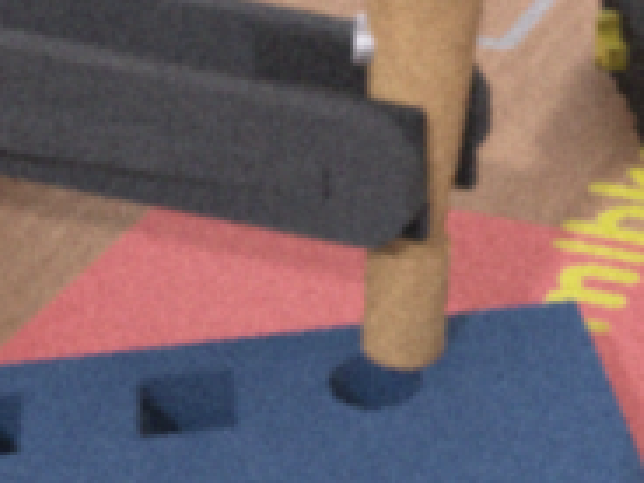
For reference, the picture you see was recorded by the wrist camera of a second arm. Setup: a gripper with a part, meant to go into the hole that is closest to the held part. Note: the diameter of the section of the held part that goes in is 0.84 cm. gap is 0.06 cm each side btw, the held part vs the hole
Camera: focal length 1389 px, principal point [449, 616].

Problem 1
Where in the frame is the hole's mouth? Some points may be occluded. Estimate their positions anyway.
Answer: [376, 380]

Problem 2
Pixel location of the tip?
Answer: [402, 348]

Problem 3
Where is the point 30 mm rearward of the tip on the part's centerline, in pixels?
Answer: [421, 49]

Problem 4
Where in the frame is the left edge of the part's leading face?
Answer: [363, 347]

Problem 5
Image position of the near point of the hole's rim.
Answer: [377, 408]

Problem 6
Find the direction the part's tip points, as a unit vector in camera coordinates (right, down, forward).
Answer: [-0.08, 0.75, 0.65]

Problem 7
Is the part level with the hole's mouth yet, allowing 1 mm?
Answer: Yes

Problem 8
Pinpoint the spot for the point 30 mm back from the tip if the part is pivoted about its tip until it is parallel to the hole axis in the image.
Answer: [385, 59]

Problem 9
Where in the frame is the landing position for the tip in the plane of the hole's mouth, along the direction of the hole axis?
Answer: [402, 354]

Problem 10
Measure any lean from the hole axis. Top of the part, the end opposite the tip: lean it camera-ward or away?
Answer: Camera-ward

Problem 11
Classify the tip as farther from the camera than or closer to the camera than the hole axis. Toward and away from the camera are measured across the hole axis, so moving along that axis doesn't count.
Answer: Farther

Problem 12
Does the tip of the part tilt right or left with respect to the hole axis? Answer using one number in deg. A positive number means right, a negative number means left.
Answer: -6

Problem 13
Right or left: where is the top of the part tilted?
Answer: right
